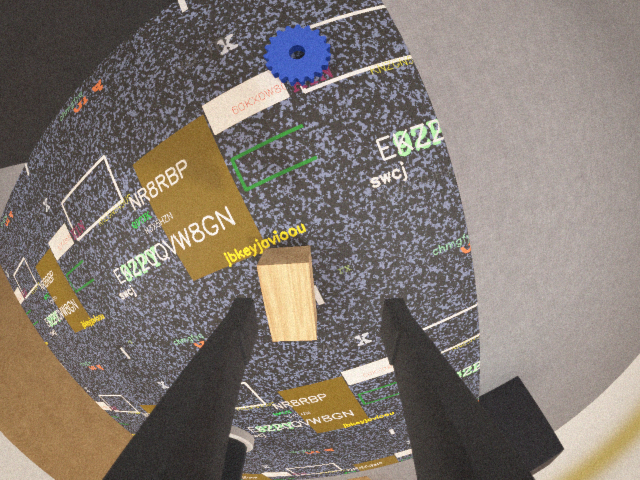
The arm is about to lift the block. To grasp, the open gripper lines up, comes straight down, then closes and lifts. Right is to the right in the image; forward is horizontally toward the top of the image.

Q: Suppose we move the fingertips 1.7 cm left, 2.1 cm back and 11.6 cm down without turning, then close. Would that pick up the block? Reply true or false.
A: false
